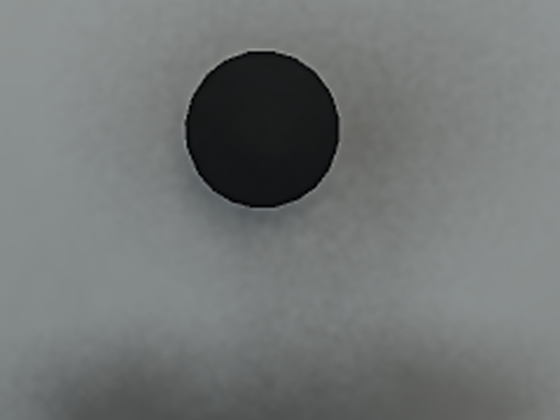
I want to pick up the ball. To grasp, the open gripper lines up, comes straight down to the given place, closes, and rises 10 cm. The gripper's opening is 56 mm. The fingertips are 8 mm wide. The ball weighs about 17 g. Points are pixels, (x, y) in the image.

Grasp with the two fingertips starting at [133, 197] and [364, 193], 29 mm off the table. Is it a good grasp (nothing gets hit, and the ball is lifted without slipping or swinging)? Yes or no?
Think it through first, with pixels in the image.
Way in: clear.
The fingers overlap it by 7 mm from their tips.
They meet a corner or a slope.
That's too steep for friction to hold.
Answer: No
